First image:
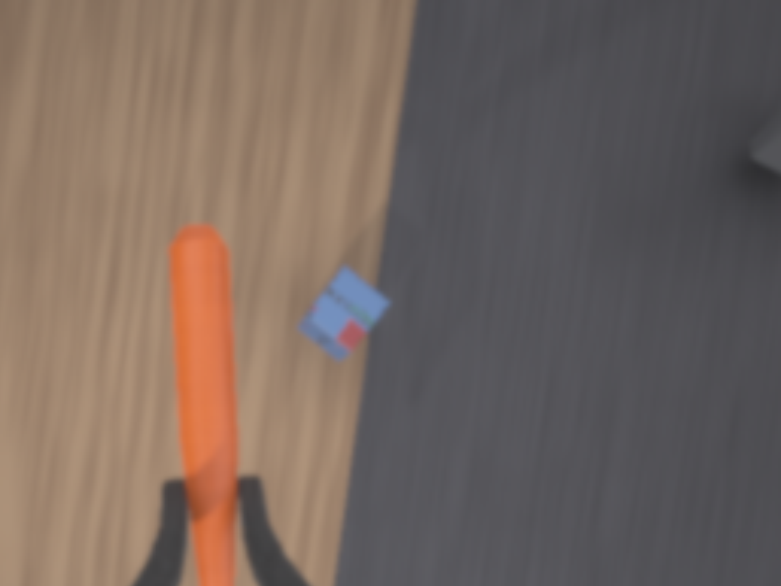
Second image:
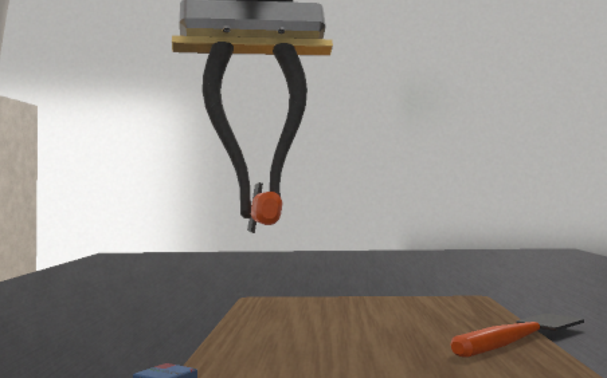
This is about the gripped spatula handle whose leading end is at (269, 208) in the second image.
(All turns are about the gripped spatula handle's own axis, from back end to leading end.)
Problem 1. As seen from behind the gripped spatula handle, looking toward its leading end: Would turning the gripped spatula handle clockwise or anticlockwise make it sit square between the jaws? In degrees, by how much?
10° clockwise

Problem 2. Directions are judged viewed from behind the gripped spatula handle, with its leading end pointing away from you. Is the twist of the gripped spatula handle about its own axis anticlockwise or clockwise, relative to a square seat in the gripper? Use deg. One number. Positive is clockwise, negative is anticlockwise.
-10

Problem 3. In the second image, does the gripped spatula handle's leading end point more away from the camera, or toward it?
toward

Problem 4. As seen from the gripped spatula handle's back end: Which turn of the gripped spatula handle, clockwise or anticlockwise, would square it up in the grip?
clockwise

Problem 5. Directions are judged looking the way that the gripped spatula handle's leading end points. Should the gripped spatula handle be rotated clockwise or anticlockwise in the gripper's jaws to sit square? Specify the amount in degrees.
10° clockwise
